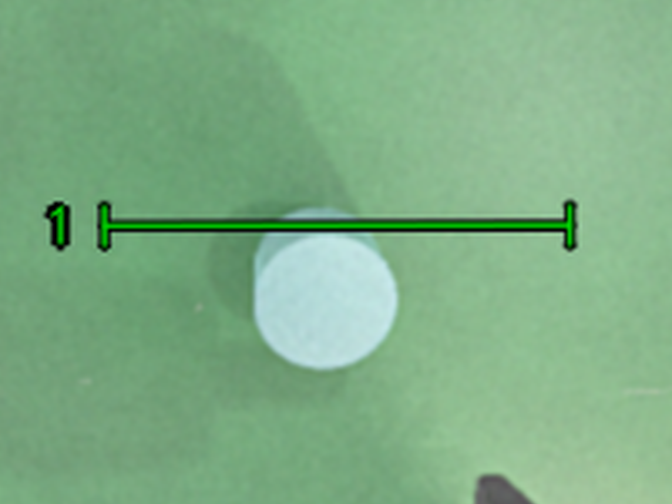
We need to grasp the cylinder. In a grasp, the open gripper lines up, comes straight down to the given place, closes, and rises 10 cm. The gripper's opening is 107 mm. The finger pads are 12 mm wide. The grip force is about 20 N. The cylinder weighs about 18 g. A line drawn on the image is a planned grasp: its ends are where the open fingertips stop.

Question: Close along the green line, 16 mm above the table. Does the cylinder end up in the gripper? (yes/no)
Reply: no
